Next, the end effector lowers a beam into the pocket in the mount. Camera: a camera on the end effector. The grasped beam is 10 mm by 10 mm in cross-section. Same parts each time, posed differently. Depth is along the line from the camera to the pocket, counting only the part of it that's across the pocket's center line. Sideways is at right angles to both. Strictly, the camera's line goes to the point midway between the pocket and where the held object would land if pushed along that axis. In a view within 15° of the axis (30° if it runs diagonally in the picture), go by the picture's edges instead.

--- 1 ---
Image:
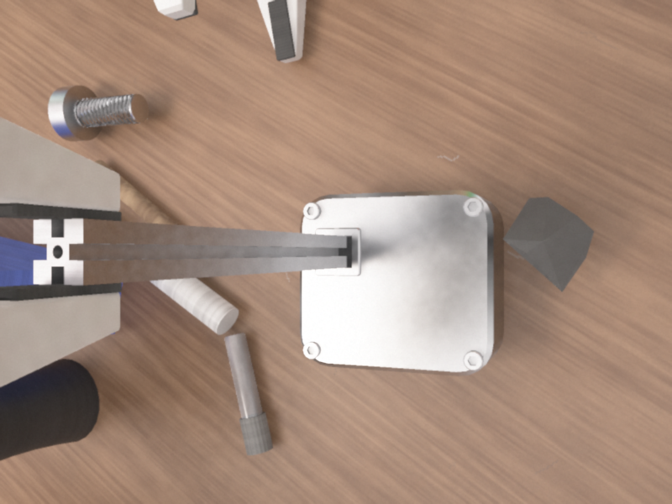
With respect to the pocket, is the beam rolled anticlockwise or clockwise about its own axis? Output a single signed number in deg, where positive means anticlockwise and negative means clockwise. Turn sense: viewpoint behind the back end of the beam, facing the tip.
0
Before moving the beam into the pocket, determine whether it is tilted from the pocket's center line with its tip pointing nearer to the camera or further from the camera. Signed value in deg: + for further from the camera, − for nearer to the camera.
0
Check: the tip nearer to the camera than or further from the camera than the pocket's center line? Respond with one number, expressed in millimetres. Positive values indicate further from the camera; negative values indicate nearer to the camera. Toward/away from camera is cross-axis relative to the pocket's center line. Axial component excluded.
0.0
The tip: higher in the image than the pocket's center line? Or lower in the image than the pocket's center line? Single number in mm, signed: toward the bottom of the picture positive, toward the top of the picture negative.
0.0
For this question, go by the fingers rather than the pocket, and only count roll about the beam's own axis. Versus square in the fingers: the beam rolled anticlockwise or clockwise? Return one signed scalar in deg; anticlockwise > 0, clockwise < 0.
0
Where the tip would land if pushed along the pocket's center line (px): [336, 252]

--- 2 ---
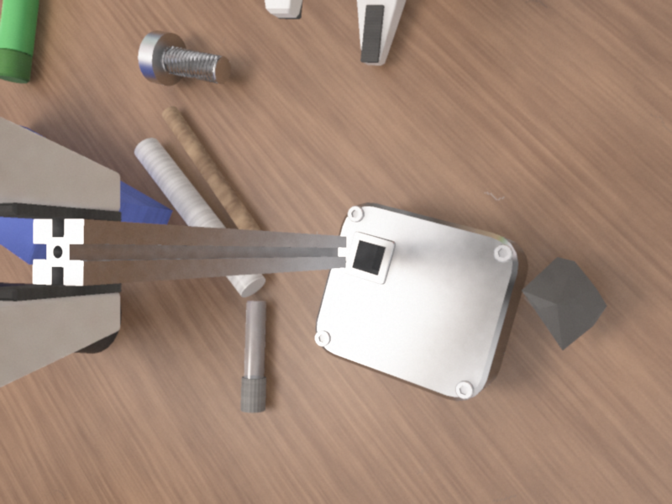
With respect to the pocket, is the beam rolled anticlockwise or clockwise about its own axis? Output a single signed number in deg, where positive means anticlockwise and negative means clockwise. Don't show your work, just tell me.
14
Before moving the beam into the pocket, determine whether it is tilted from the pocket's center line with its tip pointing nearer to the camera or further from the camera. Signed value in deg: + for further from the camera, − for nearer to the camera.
2
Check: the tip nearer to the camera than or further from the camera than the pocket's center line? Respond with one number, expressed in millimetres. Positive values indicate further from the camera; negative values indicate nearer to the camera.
3.9
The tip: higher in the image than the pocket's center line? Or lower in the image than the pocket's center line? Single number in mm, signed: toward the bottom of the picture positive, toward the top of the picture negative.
-0.6
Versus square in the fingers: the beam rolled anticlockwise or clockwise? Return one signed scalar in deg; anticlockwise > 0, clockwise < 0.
-1
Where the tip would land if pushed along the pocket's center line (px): [358, 254]

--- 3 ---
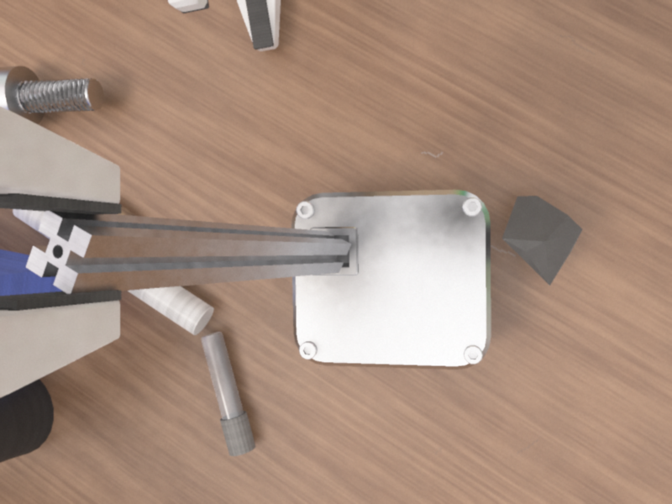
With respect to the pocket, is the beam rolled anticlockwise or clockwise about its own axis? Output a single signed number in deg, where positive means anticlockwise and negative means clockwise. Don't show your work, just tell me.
-25
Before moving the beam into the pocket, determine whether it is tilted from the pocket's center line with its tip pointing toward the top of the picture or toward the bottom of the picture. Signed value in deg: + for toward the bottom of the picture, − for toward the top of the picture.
3
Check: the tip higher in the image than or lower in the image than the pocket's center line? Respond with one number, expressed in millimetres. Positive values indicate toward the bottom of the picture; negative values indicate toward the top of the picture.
0.0
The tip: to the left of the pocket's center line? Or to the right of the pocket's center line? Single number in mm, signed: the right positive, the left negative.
0.0
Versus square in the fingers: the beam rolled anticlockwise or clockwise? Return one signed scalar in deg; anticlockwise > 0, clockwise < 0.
-25
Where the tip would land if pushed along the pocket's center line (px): [333, 251]

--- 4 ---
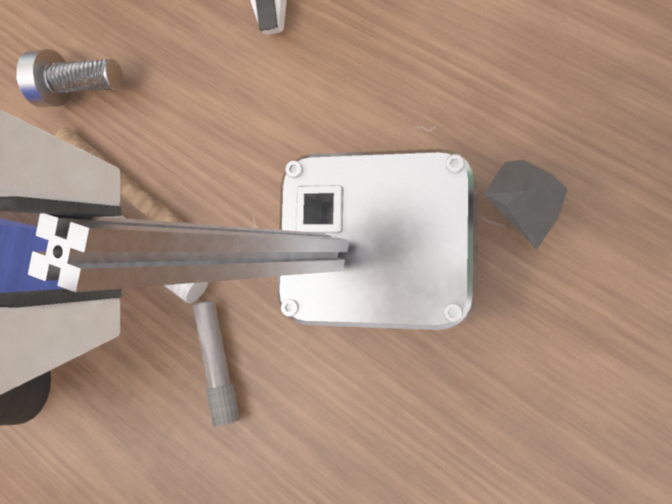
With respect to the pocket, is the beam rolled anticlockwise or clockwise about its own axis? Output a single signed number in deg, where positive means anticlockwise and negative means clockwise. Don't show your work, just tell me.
-15
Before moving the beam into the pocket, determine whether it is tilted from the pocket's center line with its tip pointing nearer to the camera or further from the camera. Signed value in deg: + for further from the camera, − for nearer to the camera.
-4
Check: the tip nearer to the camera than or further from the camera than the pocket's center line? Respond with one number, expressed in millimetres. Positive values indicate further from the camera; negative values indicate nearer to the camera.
-10.3
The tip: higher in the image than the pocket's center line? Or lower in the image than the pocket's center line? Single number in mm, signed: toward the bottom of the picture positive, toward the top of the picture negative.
11.4
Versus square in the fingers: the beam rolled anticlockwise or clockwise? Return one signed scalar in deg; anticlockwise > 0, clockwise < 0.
-15
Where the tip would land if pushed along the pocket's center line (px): [334, 252]

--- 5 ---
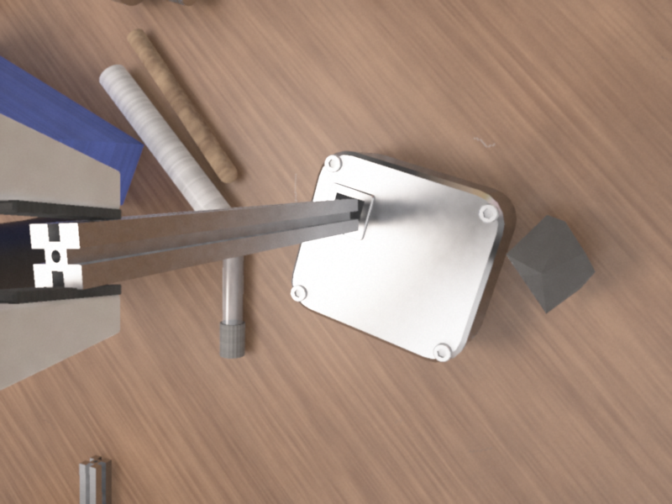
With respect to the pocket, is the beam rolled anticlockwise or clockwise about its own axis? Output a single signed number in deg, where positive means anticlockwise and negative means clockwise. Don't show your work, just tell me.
19
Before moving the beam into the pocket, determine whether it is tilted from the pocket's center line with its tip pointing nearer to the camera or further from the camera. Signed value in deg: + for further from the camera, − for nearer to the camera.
0
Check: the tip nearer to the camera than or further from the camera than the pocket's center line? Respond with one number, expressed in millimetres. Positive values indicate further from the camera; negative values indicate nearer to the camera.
-2.0
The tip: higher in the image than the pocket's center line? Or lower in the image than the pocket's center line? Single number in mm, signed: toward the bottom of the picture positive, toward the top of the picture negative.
1.1
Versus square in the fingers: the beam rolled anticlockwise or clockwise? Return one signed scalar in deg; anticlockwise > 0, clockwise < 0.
0
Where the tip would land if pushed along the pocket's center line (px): [352, 214]

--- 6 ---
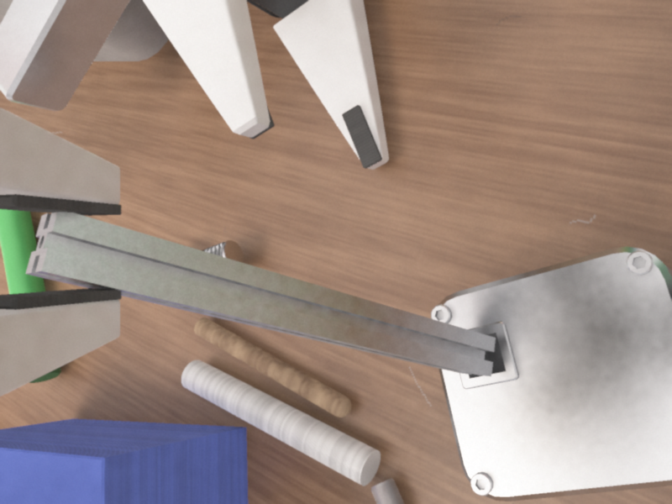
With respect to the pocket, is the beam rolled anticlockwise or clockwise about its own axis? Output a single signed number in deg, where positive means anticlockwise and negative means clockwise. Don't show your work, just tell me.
-16
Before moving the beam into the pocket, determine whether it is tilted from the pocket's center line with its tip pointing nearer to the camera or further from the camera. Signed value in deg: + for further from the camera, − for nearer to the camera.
-17
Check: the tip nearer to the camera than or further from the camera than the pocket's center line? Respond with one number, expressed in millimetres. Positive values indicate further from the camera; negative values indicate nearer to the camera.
-0.1
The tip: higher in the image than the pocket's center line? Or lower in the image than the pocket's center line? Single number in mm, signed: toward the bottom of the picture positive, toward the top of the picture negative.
-0.1
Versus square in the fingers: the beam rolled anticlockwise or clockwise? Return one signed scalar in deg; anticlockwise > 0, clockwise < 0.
4
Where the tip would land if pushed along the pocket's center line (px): [482, 355]

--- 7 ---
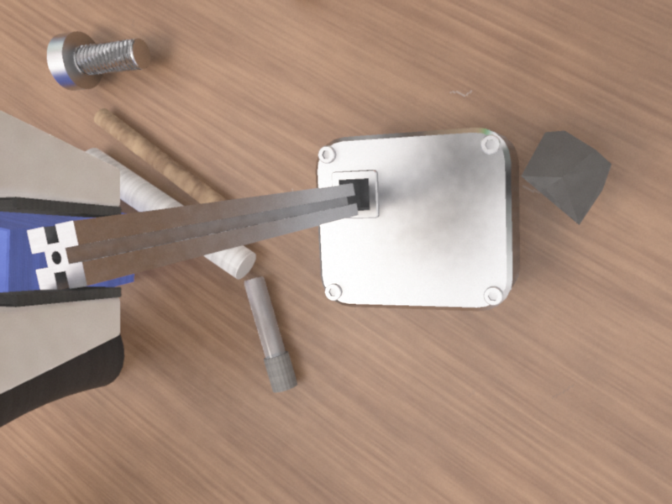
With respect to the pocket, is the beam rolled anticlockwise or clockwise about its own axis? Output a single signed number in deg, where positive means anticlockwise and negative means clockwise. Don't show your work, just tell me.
8
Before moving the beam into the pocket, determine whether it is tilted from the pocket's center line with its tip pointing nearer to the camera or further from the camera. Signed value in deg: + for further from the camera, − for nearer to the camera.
-3
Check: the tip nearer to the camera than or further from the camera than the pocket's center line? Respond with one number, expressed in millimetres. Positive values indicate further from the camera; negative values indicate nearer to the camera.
1.4
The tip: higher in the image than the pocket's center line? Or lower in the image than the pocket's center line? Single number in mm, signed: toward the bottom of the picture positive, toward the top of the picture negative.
1.7
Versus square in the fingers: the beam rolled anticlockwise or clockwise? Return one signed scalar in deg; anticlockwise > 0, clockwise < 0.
8
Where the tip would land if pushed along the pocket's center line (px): [350, 200]
